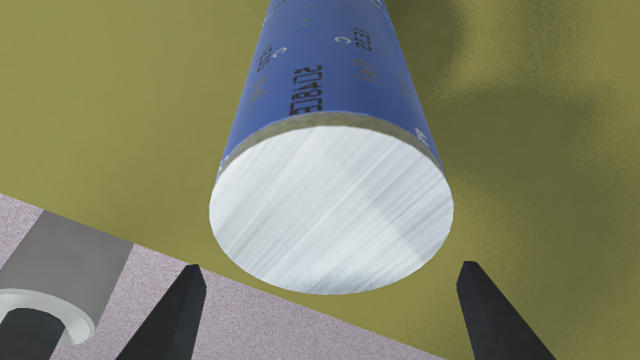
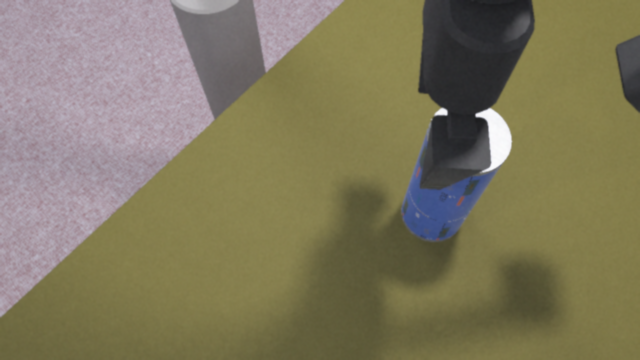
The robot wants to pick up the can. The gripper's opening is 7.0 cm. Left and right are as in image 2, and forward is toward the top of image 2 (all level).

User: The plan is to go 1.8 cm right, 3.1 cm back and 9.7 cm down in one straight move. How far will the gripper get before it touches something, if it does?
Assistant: About 3.9 cm
